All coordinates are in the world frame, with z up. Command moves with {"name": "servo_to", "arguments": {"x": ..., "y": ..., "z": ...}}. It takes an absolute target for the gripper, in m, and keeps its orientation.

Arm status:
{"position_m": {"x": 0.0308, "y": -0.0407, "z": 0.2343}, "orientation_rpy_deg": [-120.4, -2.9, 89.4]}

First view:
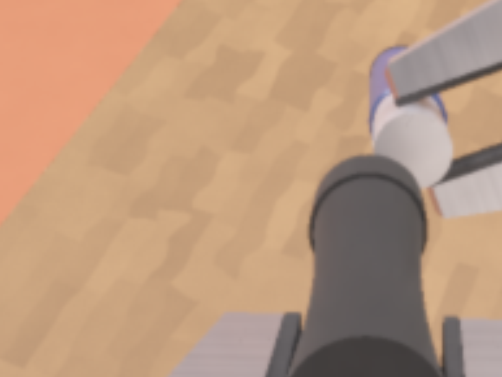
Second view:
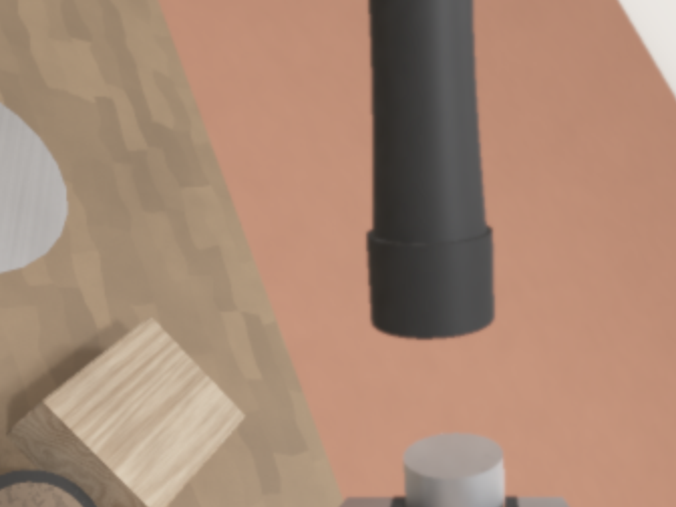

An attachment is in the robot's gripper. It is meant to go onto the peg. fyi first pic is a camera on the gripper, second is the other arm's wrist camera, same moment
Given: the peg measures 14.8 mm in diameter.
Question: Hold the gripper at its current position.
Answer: {"name": "servo_to", "arguments": {"x": 0.0308, "y": -0.0407, "z": 0.2343}}
